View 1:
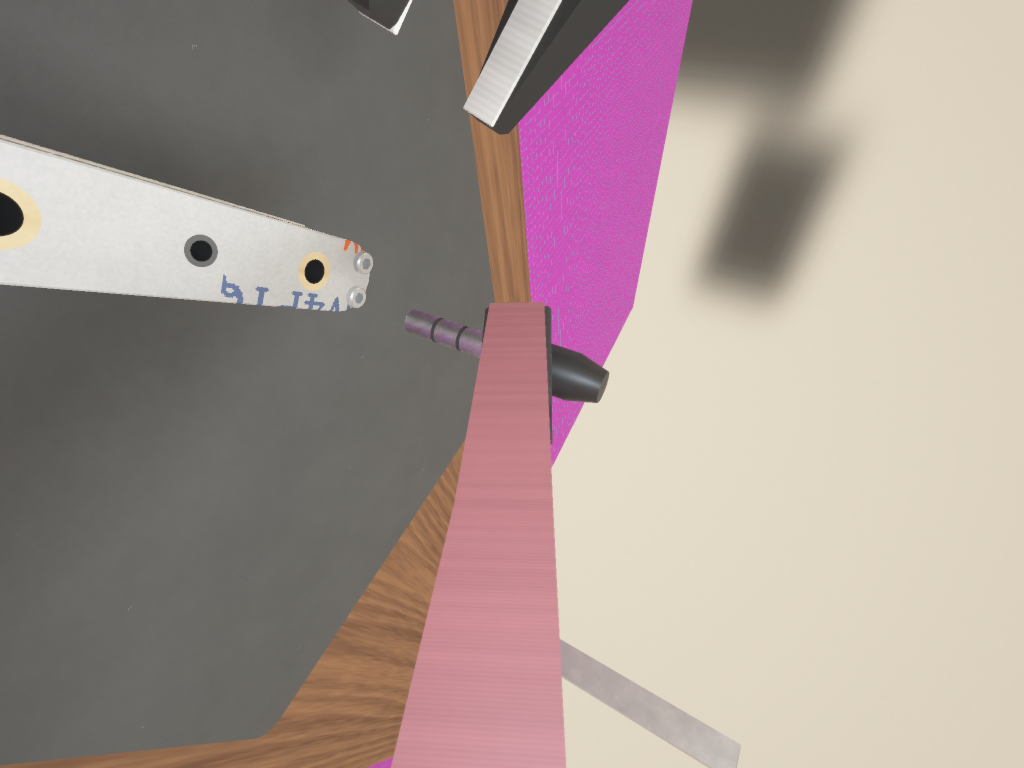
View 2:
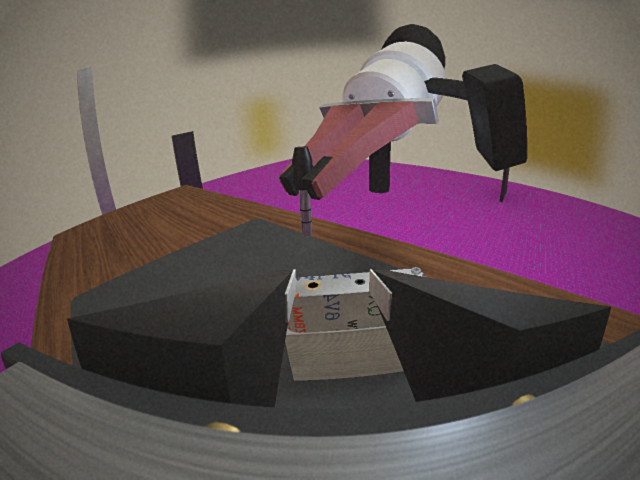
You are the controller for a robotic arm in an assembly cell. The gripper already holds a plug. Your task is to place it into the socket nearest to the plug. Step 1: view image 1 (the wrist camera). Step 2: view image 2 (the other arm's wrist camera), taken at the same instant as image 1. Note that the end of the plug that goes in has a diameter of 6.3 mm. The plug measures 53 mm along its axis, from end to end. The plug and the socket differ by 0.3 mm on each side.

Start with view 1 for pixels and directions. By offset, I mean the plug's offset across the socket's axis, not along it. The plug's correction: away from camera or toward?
Toward the camera.
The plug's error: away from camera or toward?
Away from the camera.
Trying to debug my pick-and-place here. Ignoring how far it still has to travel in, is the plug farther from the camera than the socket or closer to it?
Farther
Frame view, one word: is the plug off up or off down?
down
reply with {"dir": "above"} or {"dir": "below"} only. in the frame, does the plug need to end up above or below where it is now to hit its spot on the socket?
{"dir": "above"}
